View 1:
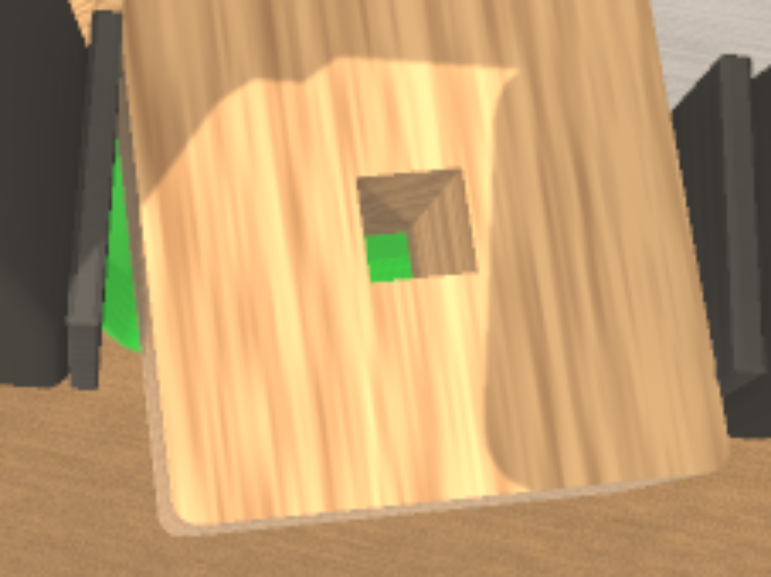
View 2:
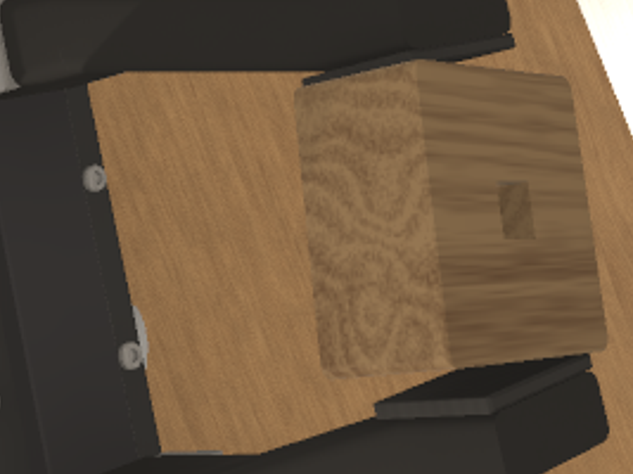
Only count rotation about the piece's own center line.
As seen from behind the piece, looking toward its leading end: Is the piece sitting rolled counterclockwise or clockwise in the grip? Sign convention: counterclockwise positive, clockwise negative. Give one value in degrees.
+9.9
